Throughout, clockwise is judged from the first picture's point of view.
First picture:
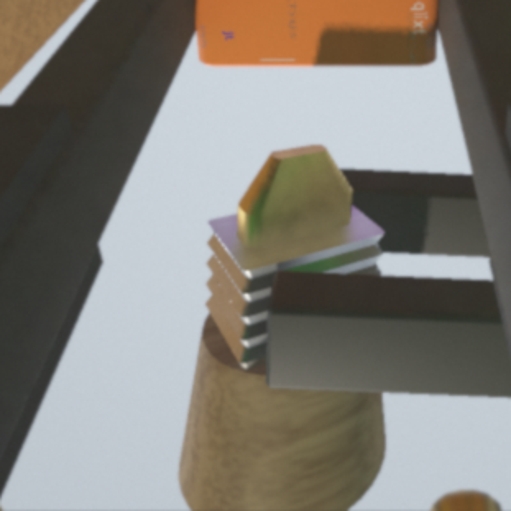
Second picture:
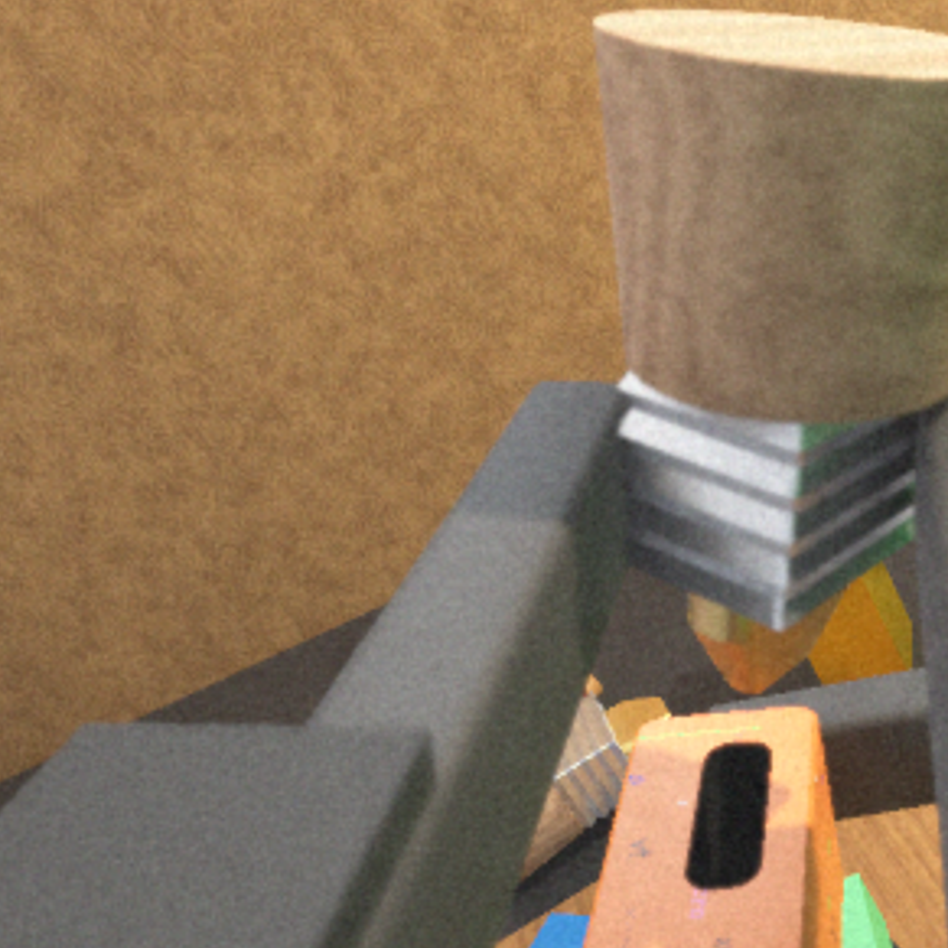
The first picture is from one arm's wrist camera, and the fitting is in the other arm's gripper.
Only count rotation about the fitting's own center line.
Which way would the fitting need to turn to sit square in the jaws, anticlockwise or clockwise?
Clockwise
